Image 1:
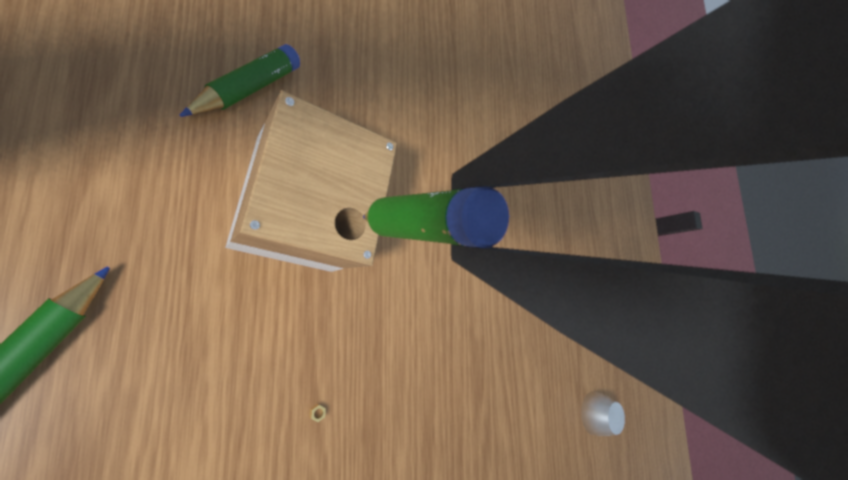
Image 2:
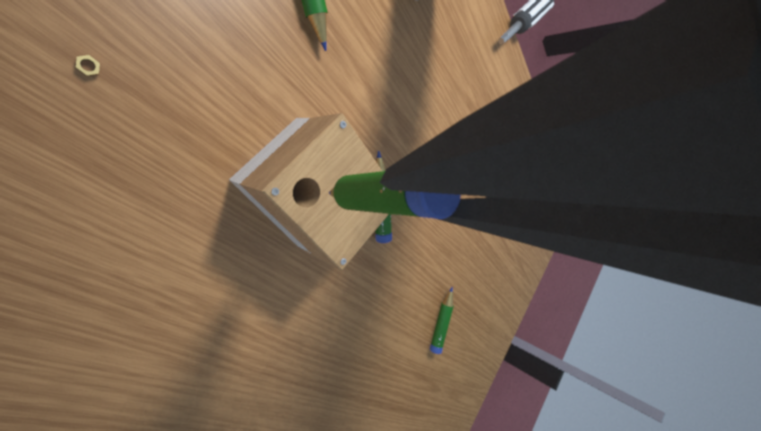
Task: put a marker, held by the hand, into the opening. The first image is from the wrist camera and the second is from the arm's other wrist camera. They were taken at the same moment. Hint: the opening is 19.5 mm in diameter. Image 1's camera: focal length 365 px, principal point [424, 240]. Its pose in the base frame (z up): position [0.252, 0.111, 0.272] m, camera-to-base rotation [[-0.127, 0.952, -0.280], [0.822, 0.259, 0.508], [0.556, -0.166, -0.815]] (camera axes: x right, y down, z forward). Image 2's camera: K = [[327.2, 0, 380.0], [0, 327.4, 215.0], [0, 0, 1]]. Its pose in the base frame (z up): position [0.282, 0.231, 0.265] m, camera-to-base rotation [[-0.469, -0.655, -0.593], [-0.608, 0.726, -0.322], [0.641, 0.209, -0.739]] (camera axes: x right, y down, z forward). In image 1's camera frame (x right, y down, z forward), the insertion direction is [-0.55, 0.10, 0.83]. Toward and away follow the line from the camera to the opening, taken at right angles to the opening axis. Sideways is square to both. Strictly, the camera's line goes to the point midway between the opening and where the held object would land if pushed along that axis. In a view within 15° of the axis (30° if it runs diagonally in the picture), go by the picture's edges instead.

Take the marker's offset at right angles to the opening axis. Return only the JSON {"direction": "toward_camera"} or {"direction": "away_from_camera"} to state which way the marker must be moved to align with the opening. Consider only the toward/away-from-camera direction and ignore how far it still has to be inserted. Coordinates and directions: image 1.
{"direction": "away_from_camera"}
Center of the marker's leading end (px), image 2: [330, 192]
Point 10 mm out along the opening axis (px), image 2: [313, 194]
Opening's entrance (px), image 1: [350, 223]
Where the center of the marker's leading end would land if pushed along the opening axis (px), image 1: [344, 223]
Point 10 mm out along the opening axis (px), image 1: [357, 221]
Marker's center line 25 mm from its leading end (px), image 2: [348, 192]
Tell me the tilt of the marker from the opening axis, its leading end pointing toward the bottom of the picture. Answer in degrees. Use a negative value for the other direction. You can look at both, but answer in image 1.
-8
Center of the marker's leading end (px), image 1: [364, 216]
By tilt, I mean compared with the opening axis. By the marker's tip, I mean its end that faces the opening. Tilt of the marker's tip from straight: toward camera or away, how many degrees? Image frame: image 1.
Away, 5°
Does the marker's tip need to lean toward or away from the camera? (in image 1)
It needs to lean toward the camera.
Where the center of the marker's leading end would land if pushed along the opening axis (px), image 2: [309, 188]
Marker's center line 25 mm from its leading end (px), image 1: [384, 216]
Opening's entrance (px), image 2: [306, 192]
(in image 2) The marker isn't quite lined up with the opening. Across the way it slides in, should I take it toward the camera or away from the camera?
toward
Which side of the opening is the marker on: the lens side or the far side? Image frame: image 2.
the far side
